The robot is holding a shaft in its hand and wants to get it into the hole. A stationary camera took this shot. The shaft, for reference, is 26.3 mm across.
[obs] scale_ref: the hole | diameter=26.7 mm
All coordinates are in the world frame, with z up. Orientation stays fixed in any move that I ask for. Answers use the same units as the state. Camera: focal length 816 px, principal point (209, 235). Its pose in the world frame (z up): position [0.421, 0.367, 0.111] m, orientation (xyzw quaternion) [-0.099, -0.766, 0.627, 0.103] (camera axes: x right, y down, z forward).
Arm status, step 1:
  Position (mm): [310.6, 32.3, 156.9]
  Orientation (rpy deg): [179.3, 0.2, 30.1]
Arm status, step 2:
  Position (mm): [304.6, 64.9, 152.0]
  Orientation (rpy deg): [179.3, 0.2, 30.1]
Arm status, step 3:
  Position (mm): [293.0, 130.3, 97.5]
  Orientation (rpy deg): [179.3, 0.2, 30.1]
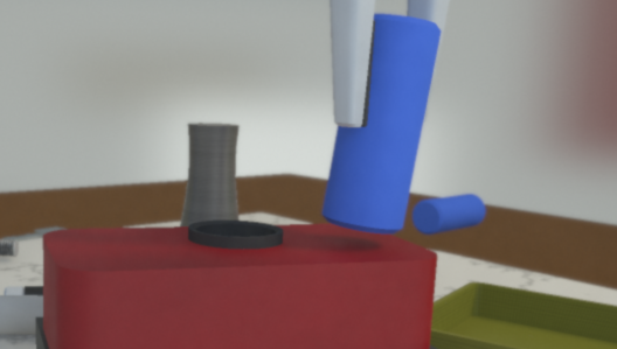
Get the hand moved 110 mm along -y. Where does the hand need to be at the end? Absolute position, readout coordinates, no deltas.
[293.0, 20.3, 97.5]
